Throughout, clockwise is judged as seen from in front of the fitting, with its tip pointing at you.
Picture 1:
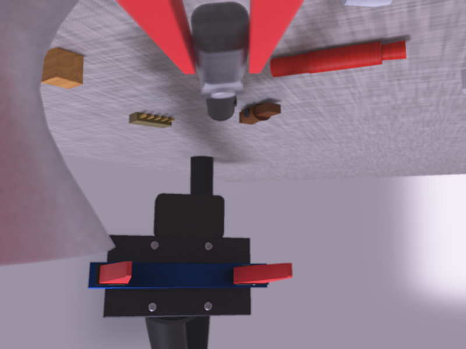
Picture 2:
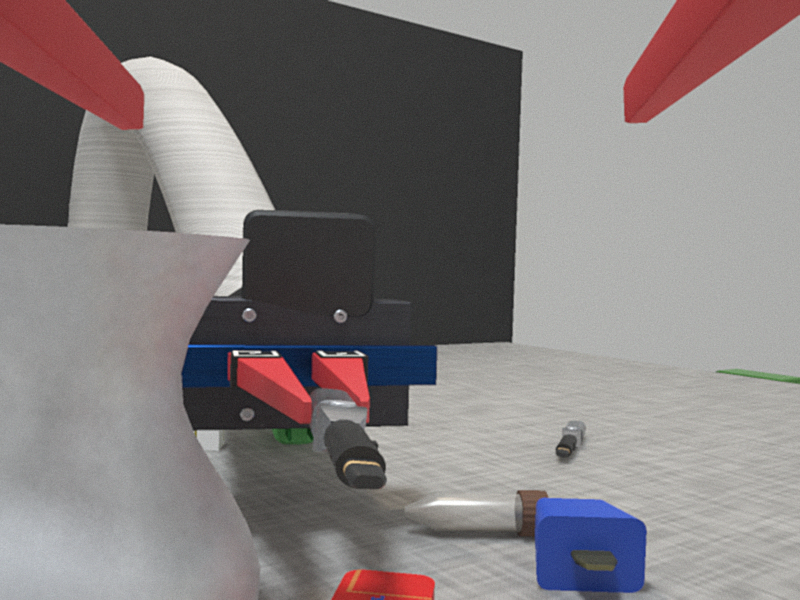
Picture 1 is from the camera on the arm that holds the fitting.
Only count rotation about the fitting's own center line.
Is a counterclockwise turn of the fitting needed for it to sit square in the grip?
Yes
